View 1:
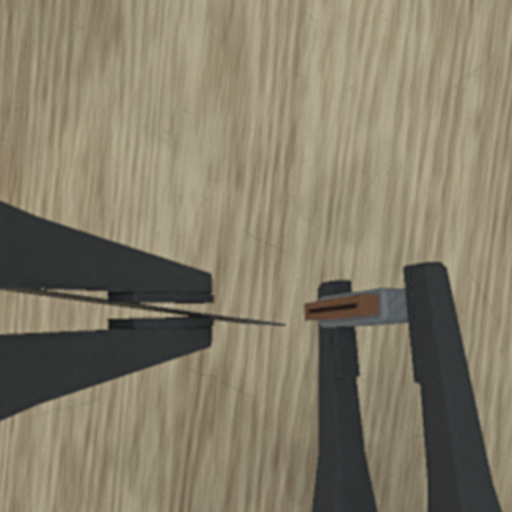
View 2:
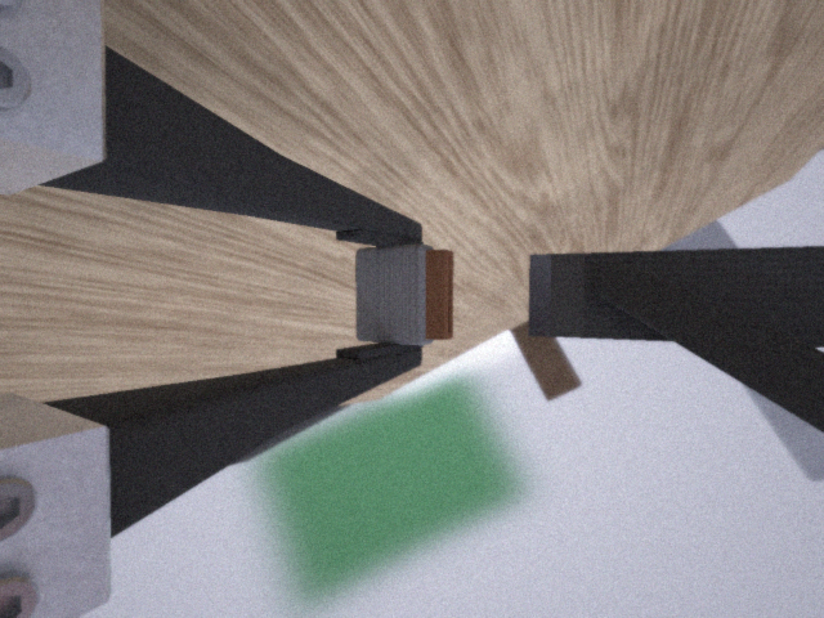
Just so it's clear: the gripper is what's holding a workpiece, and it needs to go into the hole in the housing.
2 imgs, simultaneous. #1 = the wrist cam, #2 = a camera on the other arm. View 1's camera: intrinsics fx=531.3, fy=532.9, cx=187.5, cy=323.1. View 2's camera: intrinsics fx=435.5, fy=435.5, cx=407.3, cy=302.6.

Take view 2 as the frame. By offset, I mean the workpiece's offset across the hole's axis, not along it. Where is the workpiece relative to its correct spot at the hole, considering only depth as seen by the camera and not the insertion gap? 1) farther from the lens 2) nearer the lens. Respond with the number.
2

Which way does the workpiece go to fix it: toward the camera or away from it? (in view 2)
Away from the camera, 3 mm.

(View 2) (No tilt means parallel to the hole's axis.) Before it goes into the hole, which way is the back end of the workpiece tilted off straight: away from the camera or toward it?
The back end is tilted 8° away from the camera.
